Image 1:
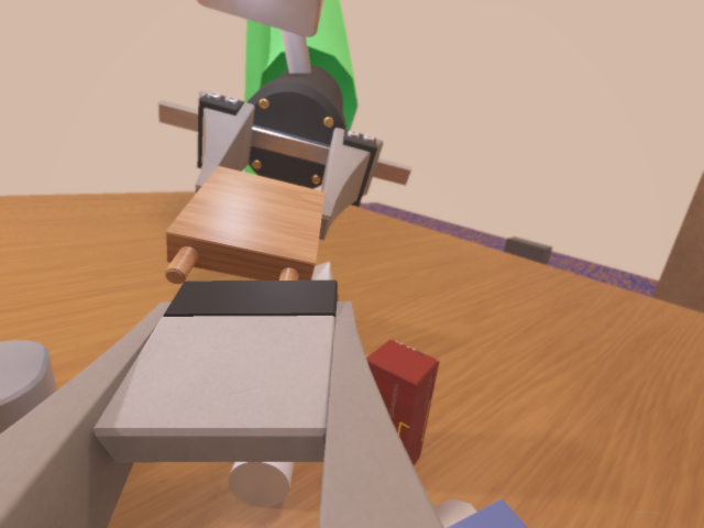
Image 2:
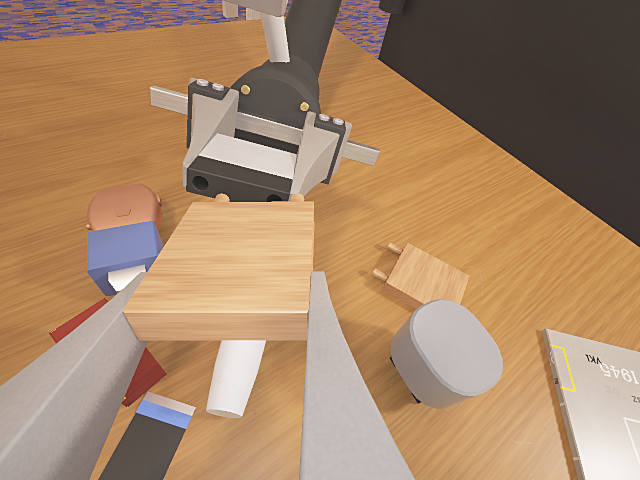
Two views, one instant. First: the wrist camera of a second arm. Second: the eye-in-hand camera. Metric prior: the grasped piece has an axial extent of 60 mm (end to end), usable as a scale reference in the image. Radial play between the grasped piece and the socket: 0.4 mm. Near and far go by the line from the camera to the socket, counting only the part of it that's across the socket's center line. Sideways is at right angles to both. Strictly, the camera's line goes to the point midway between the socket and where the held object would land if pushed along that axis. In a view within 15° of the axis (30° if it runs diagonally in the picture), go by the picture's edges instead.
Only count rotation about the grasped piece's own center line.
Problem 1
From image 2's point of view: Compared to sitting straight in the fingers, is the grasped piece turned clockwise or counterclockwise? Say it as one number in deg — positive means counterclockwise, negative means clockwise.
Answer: 0
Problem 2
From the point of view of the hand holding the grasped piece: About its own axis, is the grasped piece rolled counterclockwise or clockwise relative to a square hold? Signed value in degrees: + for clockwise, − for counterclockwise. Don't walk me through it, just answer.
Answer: 0
